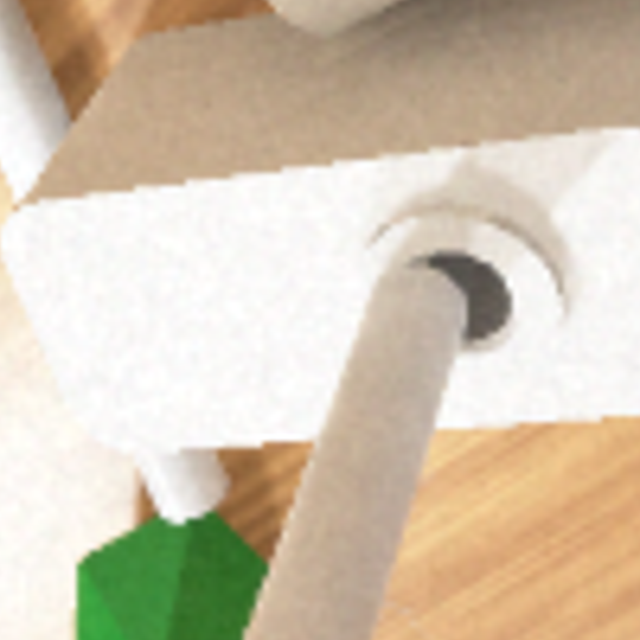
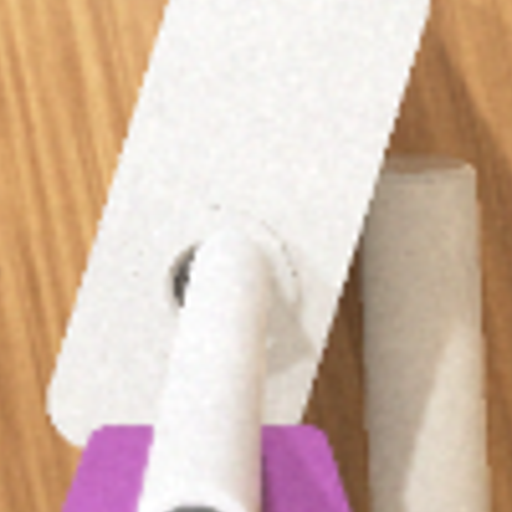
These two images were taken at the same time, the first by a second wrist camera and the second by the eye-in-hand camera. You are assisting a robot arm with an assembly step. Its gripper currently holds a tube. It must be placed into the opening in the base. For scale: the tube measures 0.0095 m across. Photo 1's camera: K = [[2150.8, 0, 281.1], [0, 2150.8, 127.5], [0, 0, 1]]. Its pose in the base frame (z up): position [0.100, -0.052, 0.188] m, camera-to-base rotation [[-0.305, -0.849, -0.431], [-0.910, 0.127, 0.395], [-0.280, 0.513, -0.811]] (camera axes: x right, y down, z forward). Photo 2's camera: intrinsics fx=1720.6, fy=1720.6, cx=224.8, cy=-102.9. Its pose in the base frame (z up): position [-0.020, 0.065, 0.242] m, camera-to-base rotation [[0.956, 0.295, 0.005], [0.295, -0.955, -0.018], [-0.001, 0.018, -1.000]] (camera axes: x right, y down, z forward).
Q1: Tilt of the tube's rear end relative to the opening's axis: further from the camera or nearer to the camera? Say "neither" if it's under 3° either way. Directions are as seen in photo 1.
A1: neither

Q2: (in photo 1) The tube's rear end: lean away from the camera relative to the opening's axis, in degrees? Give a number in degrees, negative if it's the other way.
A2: +1

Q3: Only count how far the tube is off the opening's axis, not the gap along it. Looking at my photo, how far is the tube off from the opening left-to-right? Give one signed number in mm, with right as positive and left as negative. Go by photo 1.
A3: -3 mm

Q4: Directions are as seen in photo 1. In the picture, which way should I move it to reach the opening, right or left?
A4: right

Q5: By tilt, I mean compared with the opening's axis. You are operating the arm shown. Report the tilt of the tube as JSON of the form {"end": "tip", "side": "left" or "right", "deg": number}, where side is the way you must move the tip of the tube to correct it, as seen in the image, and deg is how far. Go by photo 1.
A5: {"end": "tip", "side": "right", "deg": 2}

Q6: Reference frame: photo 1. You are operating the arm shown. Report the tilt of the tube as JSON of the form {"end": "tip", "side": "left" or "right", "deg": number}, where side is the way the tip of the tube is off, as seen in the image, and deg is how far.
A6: {"end": "tip", "side": "left", "deg": 2}

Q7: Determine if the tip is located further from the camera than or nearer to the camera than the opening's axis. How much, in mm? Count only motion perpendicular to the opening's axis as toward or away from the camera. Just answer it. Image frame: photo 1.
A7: 1 mm further

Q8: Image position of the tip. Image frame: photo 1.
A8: (418, 305)

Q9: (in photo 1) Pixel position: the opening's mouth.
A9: (457, 303)

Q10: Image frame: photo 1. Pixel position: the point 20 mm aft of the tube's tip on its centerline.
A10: (372, 444)

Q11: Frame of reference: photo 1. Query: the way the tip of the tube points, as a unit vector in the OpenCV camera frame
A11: [0.25, -0.53, 0.81]

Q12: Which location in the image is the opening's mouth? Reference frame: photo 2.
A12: (214, 288)

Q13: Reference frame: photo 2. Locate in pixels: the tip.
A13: (230, 268)

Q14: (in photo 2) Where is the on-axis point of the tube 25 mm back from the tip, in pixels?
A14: (223, 326)

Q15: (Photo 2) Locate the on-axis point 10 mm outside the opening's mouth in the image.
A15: (214, 309)

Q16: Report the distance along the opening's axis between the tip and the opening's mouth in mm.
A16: 1 mm

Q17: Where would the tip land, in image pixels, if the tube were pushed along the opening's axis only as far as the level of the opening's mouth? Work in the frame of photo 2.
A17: (230, 266)

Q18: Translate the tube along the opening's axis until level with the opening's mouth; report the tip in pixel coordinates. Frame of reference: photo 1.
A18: (421, 297)

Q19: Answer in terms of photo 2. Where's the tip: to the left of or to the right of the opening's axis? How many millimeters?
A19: 2 mm right

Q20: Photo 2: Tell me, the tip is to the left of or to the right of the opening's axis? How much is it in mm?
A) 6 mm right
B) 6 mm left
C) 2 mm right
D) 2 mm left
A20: C
